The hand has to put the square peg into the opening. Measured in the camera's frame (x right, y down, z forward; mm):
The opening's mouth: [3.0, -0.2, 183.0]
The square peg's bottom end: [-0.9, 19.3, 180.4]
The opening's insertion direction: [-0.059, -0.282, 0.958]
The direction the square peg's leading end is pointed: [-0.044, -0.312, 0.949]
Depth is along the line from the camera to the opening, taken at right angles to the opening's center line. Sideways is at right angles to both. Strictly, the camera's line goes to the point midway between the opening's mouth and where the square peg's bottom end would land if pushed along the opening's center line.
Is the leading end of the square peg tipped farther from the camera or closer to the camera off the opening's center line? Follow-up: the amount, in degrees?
closer, 2°
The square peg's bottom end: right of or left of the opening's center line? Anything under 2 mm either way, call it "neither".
left
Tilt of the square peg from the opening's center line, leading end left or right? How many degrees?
right, 1°
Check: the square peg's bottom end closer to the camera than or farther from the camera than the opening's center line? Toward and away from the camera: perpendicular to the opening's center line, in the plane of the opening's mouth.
farther
